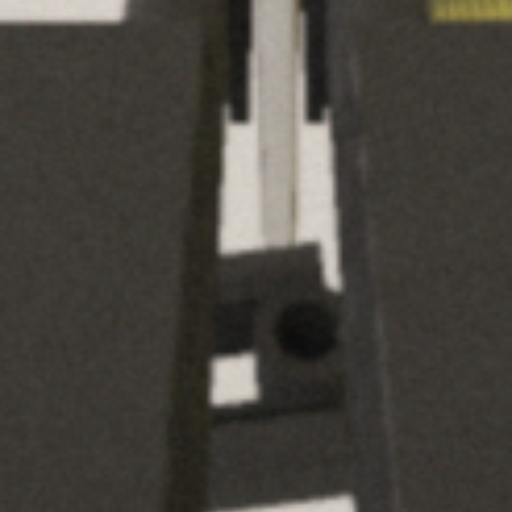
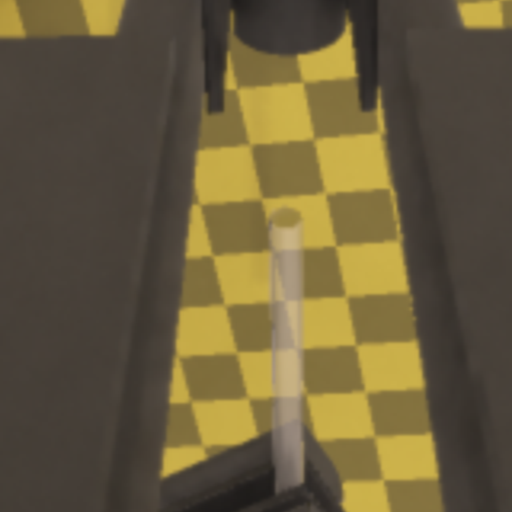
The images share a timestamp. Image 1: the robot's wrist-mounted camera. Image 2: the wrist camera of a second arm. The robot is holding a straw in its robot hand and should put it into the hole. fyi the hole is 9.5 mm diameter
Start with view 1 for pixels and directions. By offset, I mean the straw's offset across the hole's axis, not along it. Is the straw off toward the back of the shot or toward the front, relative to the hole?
Toward the front
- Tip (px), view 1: (278, 234)
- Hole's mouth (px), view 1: (307, 330)
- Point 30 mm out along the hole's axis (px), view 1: (309, 223)
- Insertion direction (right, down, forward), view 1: [0.00, 0.66, 0.75]
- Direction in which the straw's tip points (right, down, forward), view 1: [0.00, 0.66, 0.75]
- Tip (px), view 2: (285, 217)
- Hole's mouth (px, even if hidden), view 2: (289, 23)
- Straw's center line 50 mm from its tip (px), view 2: (288, 465)
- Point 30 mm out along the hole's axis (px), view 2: (291, 201)
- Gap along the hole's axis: 29 mm
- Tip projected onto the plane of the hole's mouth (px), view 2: (282, 40)
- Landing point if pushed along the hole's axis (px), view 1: (279, 338)
